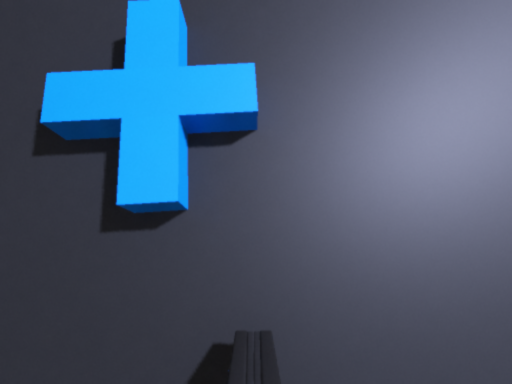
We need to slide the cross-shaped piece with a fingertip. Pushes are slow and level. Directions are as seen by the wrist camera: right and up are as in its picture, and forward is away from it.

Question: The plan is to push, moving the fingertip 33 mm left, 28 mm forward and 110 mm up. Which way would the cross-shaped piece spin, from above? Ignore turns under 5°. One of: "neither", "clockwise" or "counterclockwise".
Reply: counterclockwise
